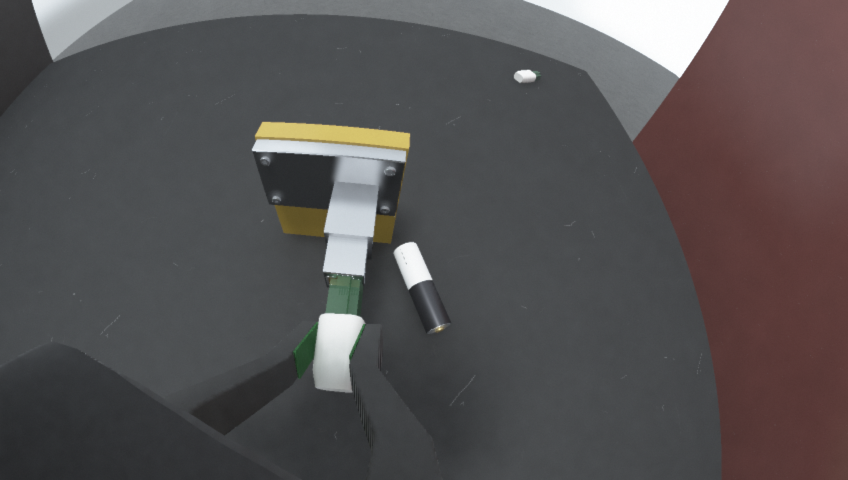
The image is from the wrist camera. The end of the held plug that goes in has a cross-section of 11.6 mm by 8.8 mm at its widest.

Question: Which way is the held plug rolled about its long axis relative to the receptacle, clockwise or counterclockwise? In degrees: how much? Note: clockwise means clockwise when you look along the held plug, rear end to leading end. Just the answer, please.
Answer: 10.4° counterclockwise
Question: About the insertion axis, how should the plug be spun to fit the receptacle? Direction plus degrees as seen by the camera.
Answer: CW 10.4°
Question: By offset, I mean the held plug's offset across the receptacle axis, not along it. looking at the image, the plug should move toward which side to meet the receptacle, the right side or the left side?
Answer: the left side
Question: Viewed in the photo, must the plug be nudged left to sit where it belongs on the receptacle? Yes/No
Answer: Yes
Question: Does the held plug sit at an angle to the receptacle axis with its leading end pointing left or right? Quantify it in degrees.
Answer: 0.8° right
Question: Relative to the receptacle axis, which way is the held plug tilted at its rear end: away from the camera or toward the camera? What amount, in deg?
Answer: 1.4° toward
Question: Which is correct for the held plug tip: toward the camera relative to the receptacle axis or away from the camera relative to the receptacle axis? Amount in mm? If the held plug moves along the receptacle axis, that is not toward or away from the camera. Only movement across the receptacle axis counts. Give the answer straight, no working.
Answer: 1 mm toward
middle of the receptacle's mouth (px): [344, 282]
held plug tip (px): [347, 282]
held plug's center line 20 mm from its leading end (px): [341, 332]
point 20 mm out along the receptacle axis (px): [338, 332]
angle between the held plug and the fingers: 48.6°
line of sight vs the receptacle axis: 67.0°
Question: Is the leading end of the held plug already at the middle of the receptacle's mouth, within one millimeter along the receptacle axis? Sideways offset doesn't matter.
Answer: yes
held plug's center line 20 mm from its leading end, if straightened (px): [341, 332]
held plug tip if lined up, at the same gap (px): [343, 283]
